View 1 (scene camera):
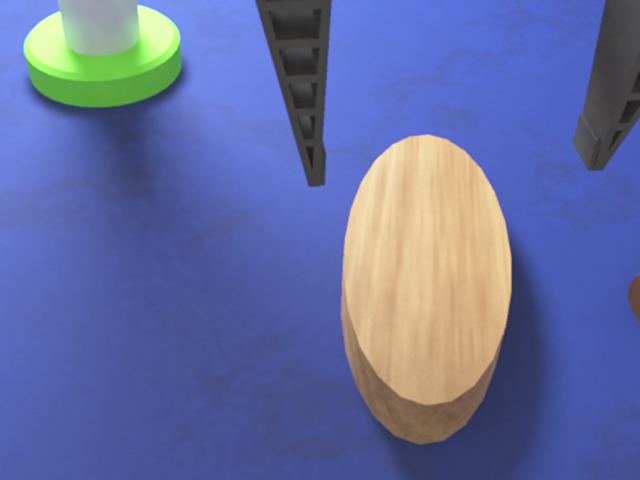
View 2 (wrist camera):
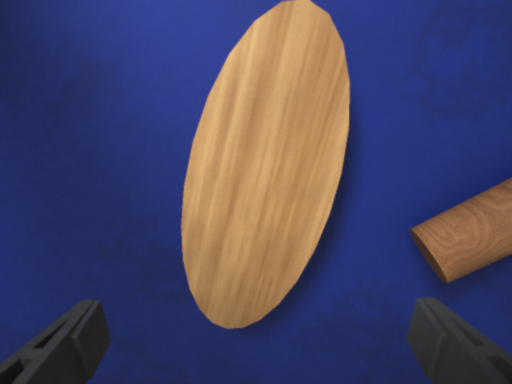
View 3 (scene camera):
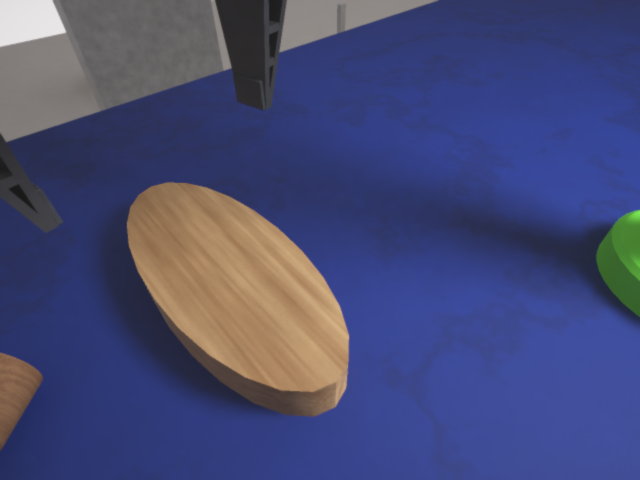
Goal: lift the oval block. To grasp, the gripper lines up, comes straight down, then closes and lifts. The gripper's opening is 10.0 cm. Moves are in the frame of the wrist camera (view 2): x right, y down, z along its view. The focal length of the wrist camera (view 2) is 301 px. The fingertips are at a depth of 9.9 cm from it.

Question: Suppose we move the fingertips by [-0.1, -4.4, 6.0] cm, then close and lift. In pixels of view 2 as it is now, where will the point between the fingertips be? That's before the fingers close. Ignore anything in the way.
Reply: [255, 187]

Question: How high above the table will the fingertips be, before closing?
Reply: 1.0 cm

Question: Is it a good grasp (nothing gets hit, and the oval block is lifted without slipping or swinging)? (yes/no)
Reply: yes
